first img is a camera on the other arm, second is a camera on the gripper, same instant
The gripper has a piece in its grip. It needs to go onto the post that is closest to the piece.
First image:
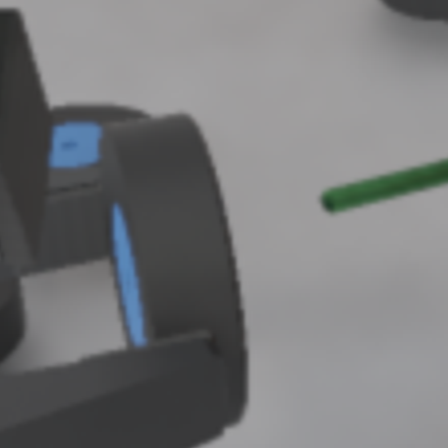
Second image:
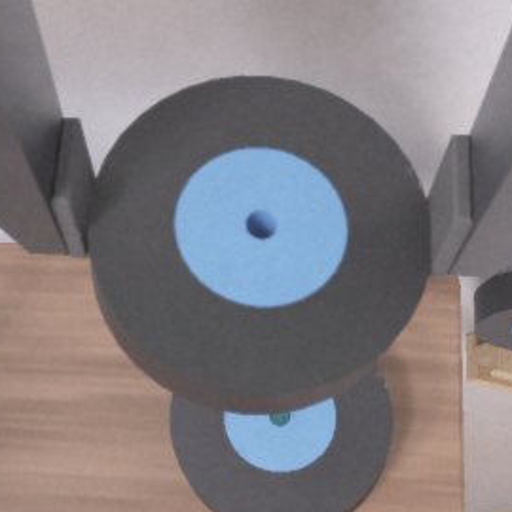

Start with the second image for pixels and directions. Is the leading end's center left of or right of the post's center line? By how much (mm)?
left, 1.7 mm

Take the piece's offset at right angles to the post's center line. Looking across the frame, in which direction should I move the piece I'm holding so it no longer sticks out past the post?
To the right.

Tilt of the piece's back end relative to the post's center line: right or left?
right

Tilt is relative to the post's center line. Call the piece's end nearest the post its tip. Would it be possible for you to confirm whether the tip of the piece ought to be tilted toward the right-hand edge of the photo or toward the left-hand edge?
It ought to be tilted toward the right-hand edge.

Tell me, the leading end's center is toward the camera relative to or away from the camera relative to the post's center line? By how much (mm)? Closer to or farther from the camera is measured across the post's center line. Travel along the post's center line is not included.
away, 4.3 mm

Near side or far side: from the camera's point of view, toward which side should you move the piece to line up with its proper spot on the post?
Near side

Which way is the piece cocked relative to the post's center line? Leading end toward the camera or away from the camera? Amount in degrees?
away, 2°
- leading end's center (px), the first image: [213, 268]
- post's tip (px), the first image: [323, 203]
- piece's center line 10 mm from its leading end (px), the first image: [136, 281]
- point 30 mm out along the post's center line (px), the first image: [105, 259]
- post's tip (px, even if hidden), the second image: [271, 332]
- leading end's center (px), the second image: [251, 260]
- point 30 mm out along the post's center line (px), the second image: [263, 247]
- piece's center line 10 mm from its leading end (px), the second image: [260, 228]
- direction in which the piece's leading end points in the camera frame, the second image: [-0.05, 0.36, 0.93]
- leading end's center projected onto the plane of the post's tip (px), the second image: [256, 305]
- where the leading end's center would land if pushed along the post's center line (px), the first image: [332, 237]

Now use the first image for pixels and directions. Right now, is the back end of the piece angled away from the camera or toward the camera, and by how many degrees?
Away from the camera, 8 degrees
